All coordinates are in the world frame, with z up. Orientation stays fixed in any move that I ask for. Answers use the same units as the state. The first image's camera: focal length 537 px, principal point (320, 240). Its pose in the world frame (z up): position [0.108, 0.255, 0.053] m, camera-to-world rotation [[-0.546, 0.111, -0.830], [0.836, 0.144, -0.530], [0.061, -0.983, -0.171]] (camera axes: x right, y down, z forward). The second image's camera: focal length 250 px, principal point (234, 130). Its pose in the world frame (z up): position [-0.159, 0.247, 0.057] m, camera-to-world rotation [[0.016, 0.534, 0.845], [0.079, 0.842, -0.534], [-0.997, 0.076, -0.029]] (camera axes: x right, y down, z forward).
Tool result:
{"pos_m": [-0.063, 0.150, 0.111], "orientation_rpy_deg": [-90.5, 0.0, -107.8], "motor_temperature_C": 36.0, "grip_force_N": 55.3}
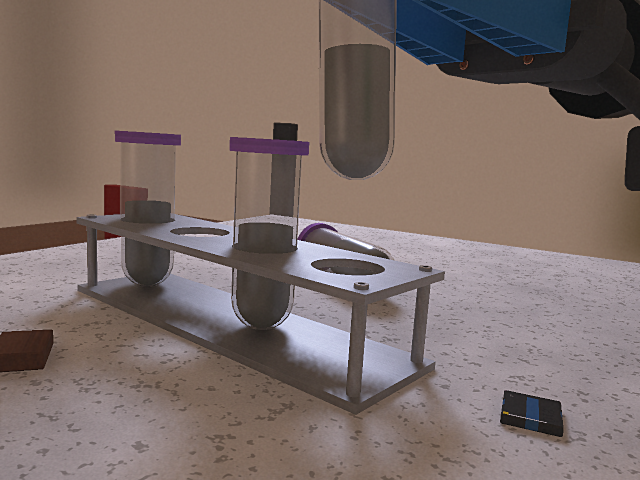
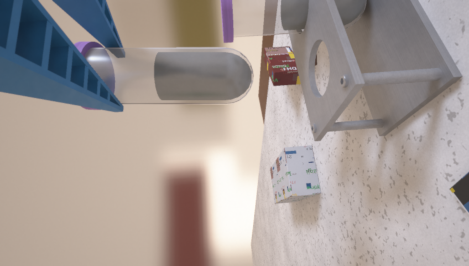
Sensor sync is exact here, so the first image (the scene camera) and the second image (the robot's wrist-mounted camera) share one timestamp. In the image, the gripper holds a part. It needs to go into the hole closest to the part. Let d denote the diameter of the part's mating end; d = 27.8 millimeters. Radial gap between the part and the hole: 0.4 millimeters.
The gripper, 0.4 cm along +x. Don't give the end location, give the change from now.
[0.004, 0.000, 0.000]
